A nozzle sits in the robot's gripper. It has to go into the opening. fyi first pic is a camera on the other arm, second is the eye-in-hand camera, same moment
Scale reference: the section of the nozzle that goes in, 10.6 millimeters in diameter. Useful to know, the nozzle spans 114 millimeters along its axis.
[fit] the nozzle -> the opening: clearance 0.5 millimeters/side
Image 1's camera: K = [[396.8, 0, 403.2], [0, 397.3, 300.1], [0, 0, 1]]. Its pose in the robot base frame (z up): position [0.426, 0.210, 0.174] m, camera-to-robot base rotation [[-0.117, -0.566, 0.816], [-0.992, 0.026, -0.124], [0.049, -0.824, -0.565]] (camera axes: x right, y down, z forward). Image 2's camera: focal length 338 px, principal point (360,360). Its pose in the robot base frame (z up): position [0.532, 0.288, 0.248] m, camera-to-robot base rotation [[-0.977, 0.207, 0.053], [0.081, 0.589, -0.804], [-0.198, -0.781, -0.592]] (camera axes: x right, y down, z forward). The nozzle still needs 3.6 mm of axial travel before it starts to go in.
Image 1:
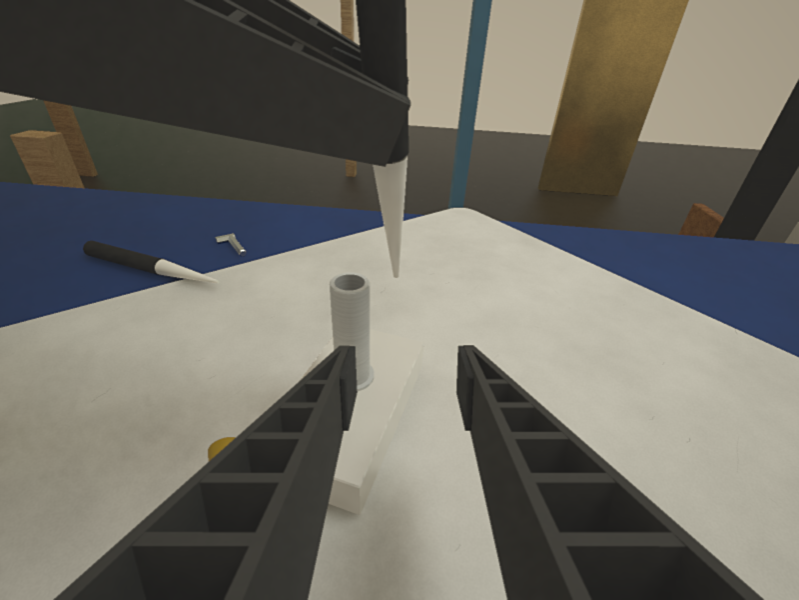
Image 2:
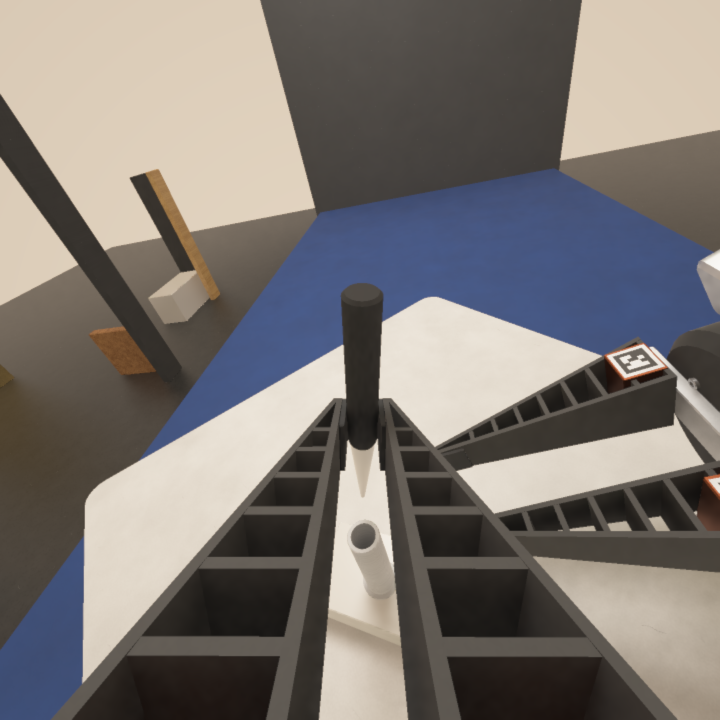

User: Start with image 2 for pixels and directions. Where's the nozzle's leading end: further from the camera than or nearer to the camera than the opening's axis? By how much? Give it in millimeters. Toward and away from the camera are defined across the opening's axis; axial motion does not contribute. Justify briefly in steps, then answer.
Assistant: Image 2: tip at (362,495), opening at (363,535)
Image 1: tip at (396,276), opening at (349,282)
Let g be the gap along the axis, d the offset away from image 2's camera, and s the offset to the right in image 2
s ≈ 6.5 mm
In image 2 it looks 16.0 mm out along the axis: 0.46 g + 0.89 d - 0.04 s = 16.0
In image 1 it looks 1.9 mm out along the axis: 0.85 g + 0.13 d - 0.51 s = 1.9
Solving: g = 3.6 mm, d = 16.4 mm
=> 16.4 mm further
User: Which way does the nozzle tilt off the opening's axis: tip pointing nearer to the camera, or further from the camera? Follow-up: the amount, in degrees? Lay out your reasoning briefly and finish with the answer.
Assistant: Tip at (362,495)
50 mm back along its center line: (362,434)
If it were straight, that would be at (338,428)
The difference has a component of 13.4 px nearer to the camera
At about 1.89 px/mm, that's 13.4 / 1.89 = 7.1 mm
Its top leans asin(7.1 / 50) = 8° that way, so its tip points further from the camera
=> 8° further
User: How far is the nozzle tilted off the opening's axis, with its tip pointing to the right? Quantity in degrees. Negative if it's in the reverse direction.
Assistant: -9
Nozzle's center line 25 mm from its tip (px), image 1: (393,220)
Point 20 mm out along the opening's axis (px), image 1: (348,233)
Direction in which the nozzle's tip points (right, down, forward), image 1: [0.03, 0.70, 0.71]
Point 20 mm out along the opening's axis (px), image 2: (353,513)
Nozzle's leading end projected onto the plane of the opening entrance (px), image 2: (364,499)
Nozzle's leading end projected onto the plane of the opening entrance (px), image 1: (395,284)
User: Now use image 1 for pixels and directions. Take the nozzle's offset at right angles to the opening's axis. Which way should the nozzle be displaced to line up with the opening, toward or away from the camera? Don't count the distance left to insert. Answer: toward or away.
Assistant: away
